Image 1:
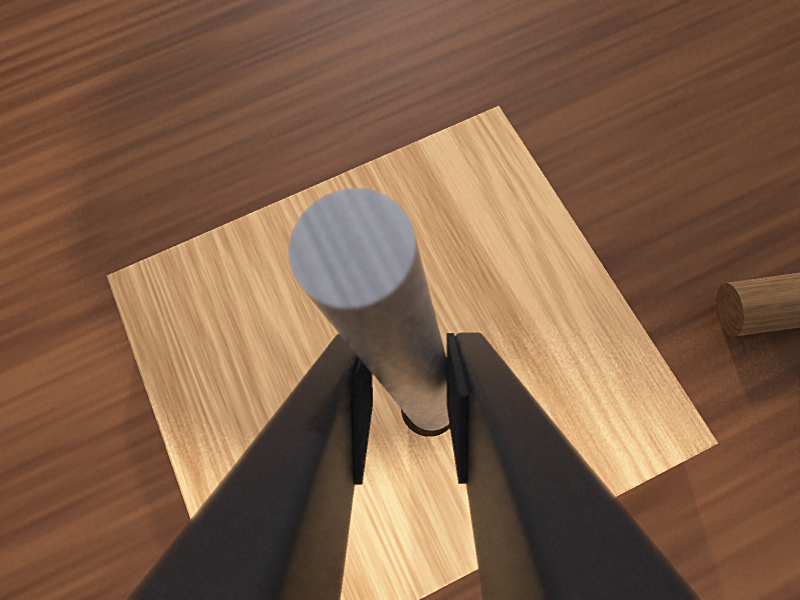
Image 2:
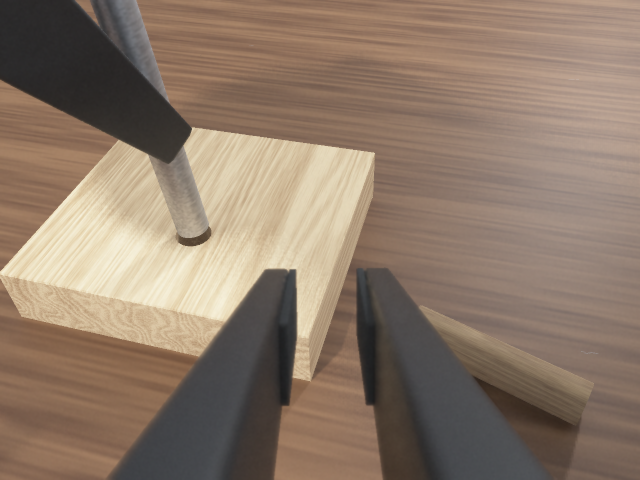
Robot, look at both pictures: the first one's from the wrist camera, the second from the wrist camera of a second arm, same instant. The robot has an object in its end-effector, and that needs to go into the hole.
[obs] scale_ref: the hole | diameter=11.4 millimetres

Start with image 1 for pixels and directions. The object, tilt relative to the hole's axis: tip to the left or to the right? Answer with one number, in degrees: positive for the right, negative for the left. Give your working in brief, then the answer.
Tip at [431, 404]
50 mm back along its center line: [400, 343]
If it were straight, that would be at [430, 319]
The difference has a component of 30.5 px to the left
At about 7.99 px/mm, that's 30.5 / 7.99 = 3.8 mm
Its upper end leans asin(3.8 / 50) = 4° that way, so its tip points to the right
Final answer: 4

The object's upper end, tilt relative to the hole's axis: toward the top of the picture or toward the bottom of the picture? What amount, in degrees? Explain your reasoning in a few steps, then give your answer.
Tip at [431, 404]
50 mm back along its center line: [400, 343]
If it were straight, that would be at [430, 319]
The difference has a component of 22.8 px toward the bottom of the picture
At about 7.59 px/mm, that's 22.8 / 7.59 = 3.0 mm
Its upper end leans asin(3.0 / 50) = 3° that way, so its tip points toward the top of the picture
Final answer: Down, 3 deg

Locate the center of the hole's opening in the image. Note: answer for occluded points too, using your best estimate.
[429, 407]

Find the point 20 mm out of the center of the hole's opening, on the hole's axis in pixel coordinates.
[428, 383]

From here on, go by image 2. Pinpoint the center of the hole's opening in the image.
[193, 234]

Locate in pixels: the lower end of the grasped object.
[192, 226]

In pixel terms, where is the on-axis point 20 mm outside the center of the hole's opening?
[182, 184]

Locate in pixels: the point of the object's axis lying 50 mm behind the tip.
[142, 84]

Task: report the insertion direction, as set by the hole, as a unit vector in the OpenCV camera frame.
[0.02, 0.73, 0.69]

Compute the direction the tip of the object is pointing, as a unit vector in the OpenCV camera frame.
[0.12, 0.73, 0.68]

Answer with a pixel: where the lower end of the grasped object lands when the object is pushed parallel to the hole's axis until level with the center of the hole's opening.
[194, 234]

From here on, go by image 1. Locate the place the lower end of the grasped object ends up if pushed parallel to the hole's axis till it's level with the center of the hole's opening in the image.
[431, 407]

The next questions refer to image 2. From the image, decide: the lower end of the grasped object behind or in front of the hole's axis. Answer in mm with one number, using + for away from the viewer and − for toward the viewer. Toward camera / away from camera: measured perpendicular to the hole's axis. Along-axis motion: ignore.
-0.3

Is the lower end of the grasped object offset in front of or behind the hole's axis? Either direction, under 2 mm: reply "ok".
ok
